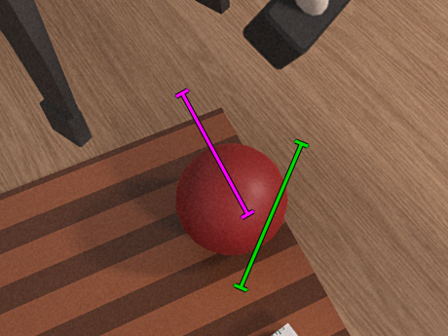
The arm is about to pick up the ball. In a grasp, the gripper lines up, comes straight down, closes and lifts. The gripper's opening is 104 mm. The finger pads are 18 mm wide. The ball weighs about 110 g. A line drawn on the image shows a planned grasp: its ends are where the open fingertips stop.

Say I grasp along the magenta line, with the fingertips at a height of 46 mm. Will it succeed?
No.
